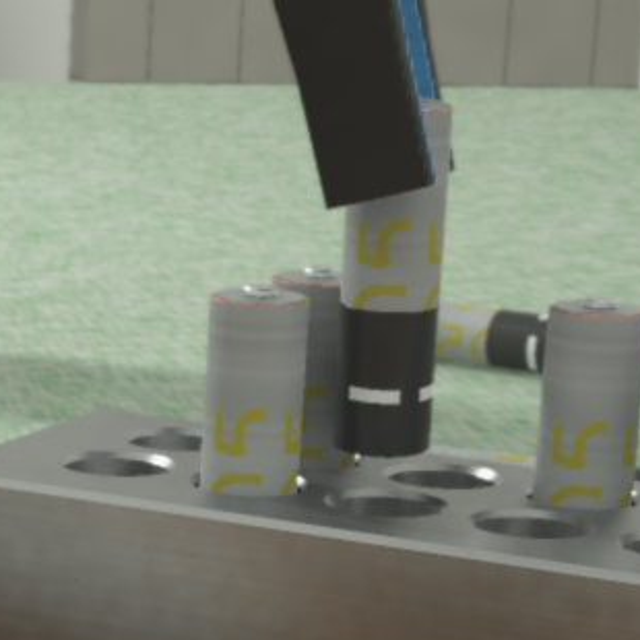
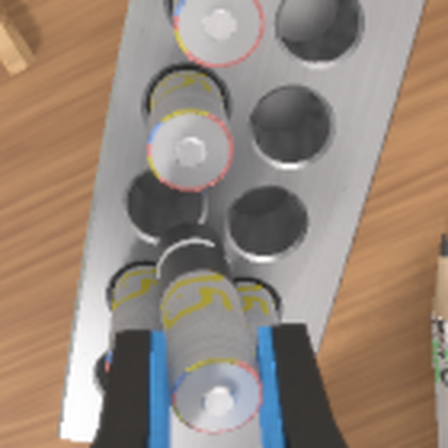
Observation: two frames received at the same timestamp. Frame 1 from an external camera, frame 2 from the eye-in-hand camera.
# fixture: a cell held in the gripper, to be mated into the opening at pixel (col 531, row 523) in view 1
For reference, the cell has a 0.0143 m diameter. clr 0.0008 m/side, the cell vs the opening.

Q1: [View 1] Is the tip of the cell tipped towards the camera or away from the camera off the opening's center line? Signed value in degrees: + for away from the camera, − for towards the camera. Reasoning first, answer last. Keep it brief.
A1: Tip at [380, 446]
30 mm back along its center line: [393, 244]
If it were straight, that would be at [395, 242]
The difference has a component of 1.6 px towards the camera
At about 1.0 px/mm, that's 1.6 / 1.0 = 1.6 mm
Its tail end leans asin(1.6 / 30) = 3° that way, so its tip points away from the camera
Final answer: 3
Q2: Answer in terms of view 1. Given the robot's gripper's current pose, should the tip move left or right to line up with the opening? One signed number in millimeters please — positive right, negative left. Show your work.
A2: Tip at [380, 446], opening at [531, 523]
Gap along the axis ≈ 4.6 mm
Pushed straight in, it lands at [378, 477]
Its miss has a component of 156.1 px left
Scale that way ≈ 7.05 px/mm
Offset = 156.1 / 7.05 = 22.1 mm
Final answer: 22.1
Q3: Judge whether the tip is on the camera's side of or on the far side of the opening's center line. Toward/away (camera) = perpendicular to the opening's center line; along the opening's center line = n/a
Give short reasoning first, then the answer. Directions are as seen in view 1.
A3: View 1: tip at [380, 446], opening at [531, 523]
View 2: tip at [190, 253], opening at [292, 127]
Let g be the gap along the axis, d the offset away from view 1's camera, and s the offset to the right in view 1
s ≈ -22.2 mm
In view 1 it looks 9.7 mm out along the axis: 0.97 g + 0.22 d + 0.01 s = 9.7
In view 2 it looks -30.0 mm across the axis (right is positive): -0.94 d + 0.33 s = -30.0
Solving: g = 4.8 mm, d = 24.1 mm
Final answer: Far side
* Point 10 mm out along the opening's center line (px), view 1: [537, 453]
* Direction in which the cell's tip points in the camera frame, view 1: [-0.01, 0.93, 0.37]
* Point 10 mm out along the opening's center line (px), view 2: [300, 143]
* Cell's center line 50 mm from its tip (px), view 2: [218, 398]
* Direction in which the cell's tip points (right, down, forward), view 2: [-0.16, -0.44, 0.88]
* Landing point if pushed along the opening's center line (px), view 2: [189, 243]
